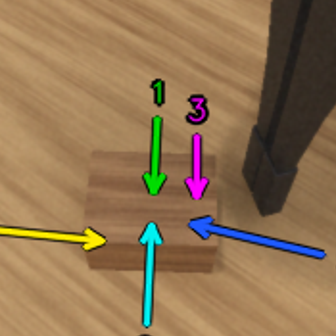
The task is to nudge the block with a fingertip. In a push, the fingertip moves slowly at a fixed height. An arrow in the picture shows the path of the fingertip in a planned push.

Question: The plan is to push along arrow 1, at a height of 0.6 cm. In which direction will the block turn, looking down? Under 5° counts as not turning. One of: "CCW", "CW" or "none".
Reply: none
